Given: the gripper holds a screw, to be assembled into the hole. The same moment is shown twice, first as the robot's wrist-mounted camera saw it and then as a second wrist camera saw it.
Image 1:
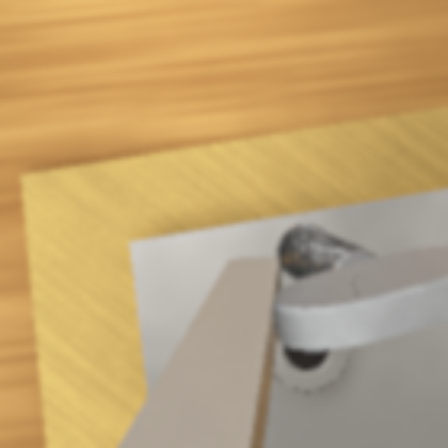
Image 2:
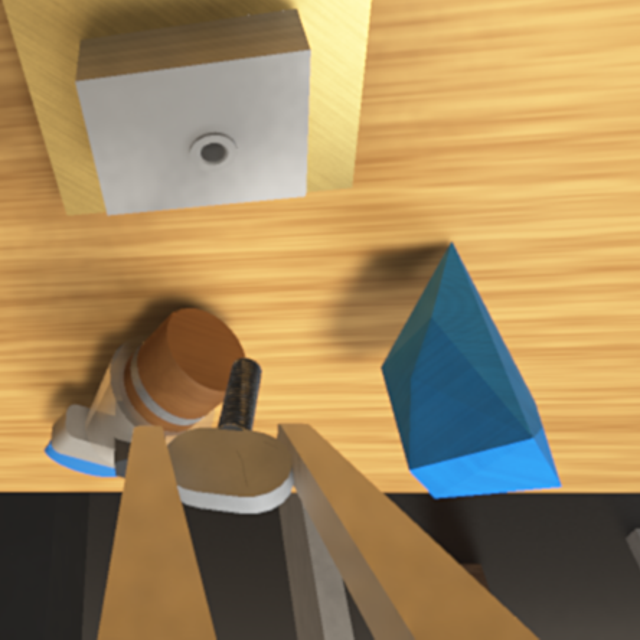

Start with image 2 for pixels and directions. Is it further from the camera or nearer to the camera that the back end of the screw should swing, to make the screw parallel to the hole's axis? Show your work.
If it were straight, the screw would be seen about 58° from end-on
It's seen about 38° from end-on
Its back end leans 58 - 38 = 20° nearer to the camera, so its leading end points further from the camera
Final answer: further
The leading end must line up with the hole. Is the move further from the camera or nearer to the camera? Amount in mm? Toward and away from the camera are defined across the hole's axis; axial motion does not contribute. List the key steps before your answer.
Leading end at x=247, y=369, hole at x=213, y=153
Gap along the axis ≈ 50.5 mm
Pushed straight in, it lands at x=221, y=165
Its miss has a component of 12.6 px further from the camera
Scale that way ≈ 3.55 px/mm
Offset = 12.6 / 3.55 = 3.5 mm
Final answer: nearer, 3.5 mm
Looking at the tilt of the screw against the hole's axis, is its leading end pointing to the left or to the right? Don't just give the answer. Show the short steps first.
Leading end at x=247, y=369
20 mm back along its center line: x=228, y=458
If it were straight, that would be at x=262, y=491
The difference has a component of 29.8 px to the left
At about 7.33 px/mm, that's 29.8 / 7.33 = 4.1 mm
Its back end leans asin(4.1 / 20) = 12° that way, so its leading end points to the right
Final answer: right
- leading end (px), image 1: x=302, y=250
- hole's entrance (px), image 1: x=307, y=347
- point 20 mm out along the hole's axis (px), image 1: x=312, y=327
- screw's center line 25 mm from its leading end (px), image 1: x=399, y=302
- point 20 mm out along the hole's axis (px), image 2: x=221, y=221
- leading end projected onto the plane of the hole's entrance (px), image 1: x=290, y=319
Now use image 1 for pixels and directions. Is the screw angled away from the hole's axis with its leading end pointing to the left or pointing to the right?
left
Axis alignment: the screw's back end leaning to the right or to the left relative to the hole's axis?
right
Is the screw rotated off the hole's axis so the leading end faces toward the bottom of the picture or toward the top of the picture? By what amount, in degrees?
up, 17°
